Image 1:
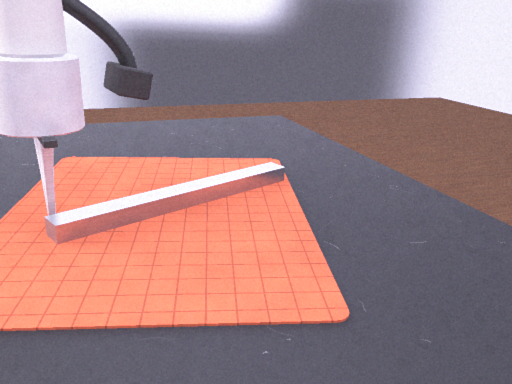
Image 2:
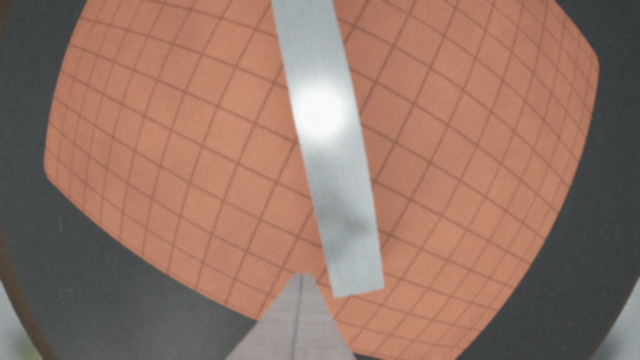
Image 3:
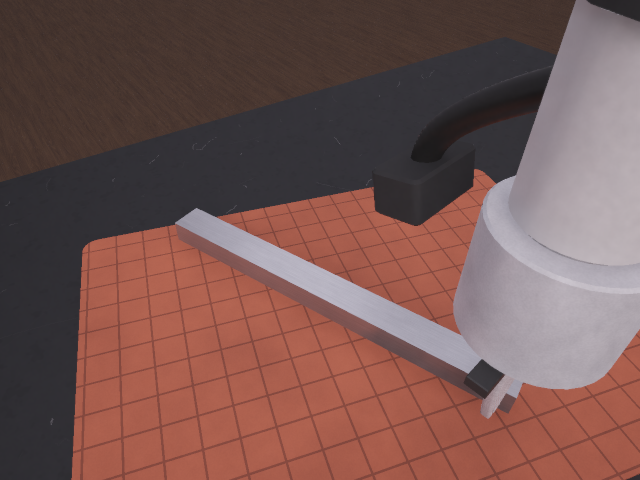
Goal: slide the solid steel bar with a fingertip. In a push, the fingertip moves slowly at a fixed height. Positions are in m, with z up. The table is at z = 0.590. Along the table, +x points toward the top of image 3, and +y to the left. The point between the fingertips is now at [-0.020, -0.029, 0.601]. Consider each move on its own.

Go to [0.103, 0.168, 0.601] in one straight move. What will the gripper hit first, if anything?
Nothing

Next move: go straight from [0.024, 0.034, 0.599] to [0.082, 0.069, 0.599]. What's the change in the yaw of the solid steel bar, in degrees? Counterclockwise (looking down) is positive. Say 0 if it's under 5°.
0

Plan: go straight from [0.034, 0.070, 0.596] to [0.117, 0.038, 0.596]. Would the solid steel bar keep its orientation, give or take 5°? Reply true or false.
false

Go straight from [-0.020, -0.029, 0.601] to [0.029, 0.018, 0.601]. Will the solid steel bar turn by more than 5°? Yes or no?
No

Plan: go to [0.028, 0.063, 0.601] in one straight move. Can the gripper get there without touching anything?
Yes

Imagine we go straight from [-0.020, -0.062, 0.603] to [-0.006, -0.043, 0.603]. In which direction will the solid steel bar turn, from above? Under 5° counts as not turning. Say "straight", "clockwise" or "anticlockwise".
straight

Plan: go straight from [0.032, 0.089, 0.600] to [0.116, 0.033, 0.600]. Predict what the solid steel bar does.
It slides, and turns clockwise by about 25° (seen from above).

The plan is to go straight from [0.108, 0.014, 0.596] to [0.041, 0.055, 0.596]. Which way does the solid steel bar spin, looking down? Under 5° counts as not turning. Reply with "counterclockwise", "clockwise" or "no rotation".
clockwise

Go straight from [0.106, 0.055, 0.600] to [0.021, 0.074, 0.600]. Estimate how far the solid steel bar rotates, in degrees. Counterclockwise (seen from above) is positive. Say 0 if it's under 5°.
22

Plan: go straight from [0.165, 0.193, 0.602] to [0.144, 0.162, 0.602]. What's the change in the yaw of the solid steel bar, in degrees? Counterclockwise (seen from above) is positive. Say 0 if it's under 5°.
0
